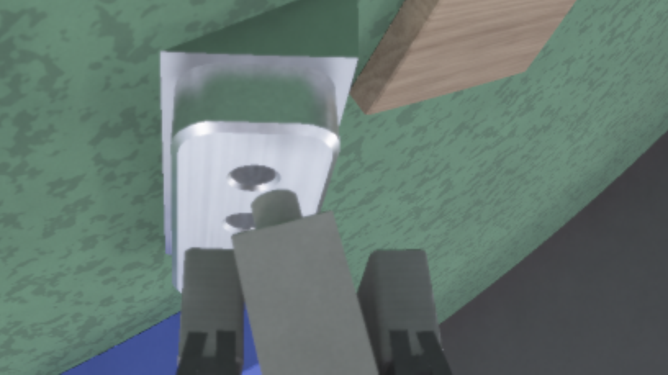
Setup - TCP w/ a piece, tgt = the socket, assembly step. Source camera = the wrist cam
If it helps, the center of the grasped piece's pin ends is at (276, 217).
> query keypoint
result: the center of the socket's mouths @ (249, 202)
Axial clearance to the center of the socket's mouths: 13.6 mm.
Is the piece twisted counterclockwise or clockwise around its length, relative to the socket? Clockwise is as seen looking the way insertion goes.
Counterclockwise
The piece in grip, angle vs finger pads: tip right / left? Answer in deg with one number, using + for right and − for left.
-13
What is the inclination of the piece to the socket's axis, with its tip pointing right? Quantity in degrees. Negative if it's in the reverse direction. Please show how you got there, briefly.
Tip at (276, 217)
20 mm back along its center line: (302, 323)
If it were straight, that would be at (276, 323)
The difference has a component of 26.2 px right
At about 6.08 px/mm, that's 26.2 / 6.08 = 4.3 mm
Its rear end leans asin(4.3 / 20) = 12° that way, so its tip points left
Final answer: -12
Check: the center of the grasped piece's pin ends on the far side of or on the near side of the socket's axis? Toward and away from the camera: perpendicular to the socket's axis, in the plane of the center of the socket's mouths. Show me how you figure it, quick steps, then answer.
Tip at (276, 217), socket at (249, 202)
Gap along the axis ≈ 13.6 mm
Pushed straight in, it lands at (274, 152)
Its miss has a component of 49.3 px to the near side
Scale that way ≈ 2.49 px/mm
Offset = 49.3 / 2.49 = 19.8 mm
Final answer: Near side
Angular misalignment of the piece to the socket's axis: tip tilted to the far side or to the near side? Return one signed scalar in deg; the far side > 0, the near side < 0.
-7
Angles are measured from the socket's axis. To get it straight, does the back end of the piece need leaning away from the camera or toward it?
Toward the camera
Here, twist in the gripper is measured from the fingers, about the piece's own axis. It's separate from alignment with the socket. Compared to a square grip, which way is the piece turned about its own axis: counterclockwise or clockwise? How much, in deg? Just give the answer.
9 deg counterclockwise
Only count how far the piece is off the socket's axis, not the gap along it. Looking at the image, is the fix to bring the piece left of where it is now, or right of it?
The fix is to bring it left.
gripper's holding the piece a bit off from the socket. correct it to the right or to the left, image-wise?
to the left
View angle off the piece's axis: 71 deg
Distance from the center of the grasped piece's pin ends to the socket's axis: 20.4 mm
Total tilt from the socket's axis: 14 deg
